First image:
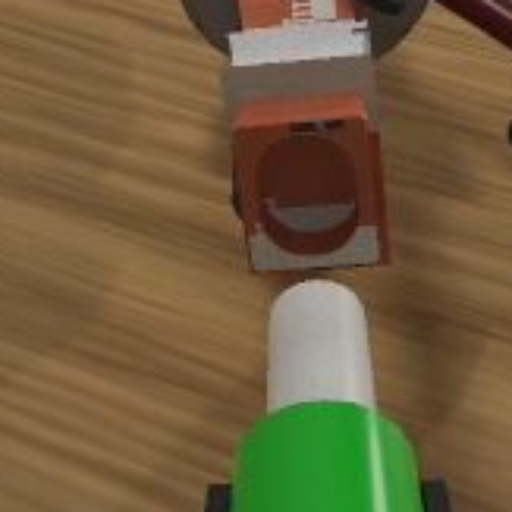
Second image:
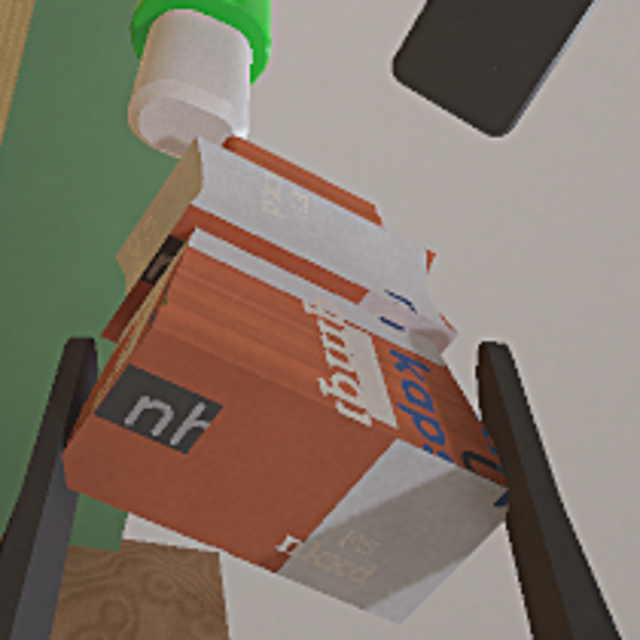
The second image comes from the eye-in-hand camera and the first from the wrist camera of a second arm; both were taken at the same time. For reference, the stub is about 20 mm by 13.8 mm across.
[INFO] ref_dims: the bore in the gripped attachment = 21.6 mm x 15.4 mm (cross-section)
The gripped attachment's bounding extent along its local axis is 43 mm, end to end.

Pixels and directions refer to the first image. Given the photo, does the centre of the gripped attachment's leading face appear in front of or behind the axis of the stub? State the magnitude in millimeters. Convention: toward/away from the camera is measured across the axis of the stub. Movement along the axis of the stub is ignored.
in front, 15.8 mm

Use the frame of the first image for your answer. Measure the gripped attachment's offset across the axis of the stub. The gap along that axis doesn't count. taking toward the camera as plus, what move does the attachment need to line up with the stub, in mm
-15.8 mm

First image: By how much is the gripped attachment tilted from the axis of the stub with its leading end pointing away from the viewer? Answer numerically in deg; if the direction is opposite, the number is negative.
1

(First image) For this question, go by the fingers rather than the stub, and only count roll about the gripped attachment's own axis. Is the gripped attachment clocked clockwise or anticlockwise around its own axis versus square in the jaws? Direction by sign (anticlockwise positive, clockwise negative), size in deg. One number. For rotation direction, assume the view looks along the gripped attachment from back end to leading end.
-32

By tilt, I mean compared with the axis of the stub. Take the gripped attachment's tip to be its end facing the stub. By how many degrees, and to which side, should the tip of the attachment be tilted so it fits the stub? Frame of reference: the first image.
2° to the right

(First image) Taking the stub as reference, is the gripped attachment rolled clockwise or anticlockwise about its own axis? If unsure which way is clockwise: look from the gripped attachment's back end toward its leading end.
clockwise
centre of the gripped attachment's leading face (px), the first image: (307, 197)
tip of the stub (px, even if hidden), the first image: (317, 328)
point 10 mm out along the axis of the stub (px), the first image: (315, 286)
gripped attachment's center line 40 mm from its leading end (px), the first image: (310, 87)
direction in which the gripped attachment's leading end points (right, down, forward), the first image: [-0.04, 0.37, -0.93]
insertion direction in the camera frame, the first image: [0.00, 0.36, -0.93]
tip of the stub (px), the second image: (186, 131)
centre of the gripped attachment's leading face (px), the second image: (273, 218)
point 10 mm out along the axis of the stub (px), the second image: (180, 170)
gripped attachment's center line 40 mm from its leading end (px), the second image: (284, 465)
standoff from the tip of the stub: 10.9 mm
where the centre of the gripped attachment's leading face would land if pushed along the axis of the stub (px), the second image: (272, 172)
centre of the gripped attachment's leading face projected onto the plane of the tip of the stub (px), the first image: (308, 237)

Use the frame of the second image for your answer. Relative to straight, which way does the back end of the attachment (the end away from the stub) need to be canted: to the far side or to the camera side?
Far side

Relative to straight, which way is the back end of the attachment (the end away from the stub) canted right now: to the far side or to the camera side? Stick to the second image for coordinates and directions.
Camera side
